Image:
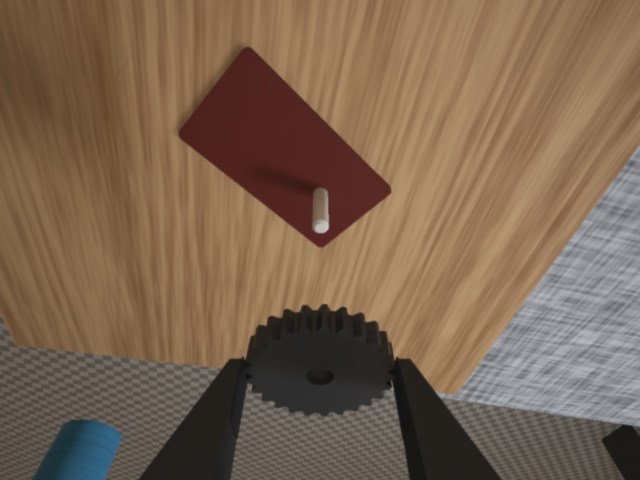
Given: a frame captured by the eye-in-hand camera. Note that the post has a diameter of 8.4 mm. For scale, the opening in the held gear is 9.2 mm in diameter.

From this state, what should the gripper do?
It's lined up and straight, so guide it straight on.
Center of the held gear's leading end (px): (320, 354)
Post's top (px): (320, 228)
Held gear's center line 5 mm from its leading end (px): (319, 367)
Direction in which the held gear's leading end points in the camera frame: [0.01, -0.59, 0.81]
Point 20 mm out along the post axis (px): (320, 252)
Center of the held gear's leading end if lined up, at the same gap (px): (319, 353)
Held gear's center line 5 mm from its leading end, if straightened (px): (319, 367)
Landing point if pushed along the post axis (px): (320, 228)
